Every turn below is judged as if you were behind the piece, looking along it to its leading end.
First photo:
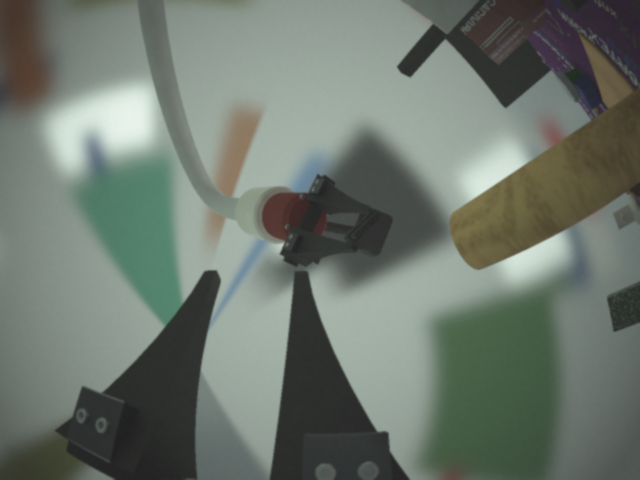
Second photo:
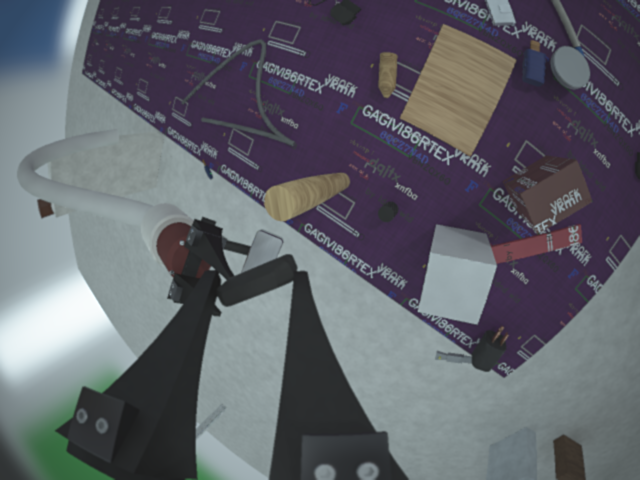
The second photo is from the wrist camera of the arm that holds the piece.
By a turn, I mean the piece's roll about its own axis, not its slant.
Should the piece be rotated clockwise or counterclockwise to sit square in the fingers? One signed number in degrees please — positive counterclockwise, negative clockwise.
-22
